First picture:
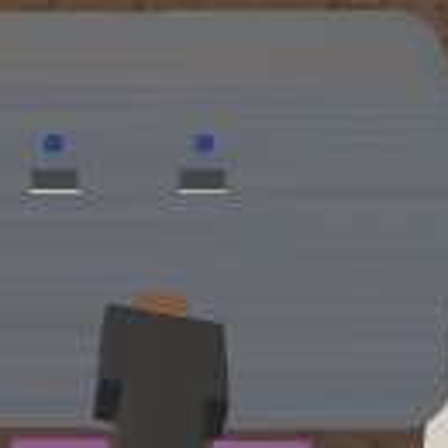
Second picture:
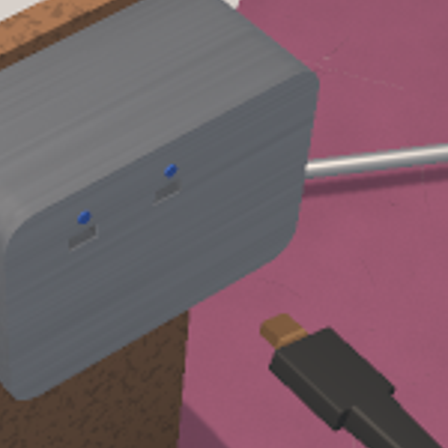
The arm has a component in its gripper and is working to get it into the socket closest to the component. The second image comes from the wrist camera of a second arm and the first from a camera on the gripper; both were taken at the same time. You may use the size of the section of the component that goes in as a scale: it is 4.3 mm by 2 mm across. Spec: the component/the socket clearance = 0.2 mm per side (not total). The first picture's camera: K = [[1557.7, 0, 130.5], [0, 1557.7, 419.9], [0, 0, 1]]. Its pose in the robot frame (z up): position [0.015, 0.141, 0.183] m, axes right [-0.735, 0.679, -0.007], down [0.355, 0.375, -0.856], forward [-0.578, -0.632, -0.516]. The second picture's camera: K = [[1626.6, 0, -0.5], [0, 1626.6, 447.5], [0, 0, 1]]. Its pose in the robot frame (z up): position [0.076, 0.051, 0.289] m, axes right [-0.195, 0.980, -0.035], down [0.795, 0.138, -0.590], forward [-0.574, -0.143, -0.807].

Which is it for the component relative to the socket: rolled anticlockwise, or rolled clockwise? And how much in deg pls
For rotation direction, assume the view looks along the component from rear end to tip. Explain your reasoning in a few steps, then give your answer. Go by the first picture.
Across its tip, its midline runs from (140, 298) to (183, 306)
Matched to the socket, that would run from (139, 302) to (183, 302)
So it's rolled about 11° clockwise
Final answer: clockwise, 11 degrees
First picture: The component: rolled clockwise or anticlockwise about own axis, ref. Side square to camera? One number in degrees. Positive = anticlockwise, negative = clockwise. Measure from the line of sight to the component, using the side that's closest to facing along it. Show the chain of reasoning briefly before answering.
Across its tip, its midline runs from (140, 298) to (183, 306)
Square to the camera, that would run from (139, 302) to (183, 302)
So it's rolled about 11° clockwise
Final answer: -11
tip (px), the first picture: (161, 302)
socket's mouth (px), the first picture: (203, 181)
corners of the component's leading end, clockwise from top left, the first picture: (142, 290), (185, 297), (181, 315), (138, 307)
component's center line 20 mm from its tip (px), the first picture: (161, 421)
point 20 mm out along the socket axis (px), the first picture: (207, 265)
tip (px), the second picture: (271, 321)
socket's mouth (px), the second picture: (168, 191)
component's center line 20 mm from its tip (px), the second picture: (373, 417)
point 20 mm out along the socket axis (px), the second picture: (259, 274)
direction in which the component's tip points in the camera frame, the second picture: [-0.57, -0.65, 0.50]
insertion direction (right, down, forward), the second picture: [-0.57, -0.65, 0.50]
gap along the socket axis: 27.4 mm
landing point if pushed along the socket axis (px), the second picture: (145, 204)
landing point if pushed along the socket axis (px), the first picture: (162, 182)
